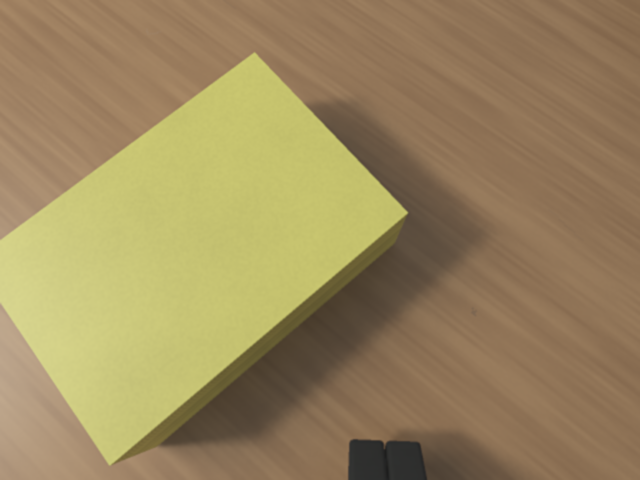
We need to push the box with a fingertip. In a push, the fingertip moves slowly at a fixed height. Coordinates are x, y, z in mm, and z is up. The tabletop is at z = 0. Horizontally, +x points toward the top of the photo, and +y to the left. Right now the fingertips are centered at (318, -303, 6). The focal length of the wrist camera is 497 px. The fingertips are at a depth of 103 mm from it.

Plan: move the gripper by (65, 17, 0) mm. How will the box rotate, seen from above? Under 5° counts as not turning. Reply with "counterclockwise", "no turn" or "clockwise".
counterclockwise
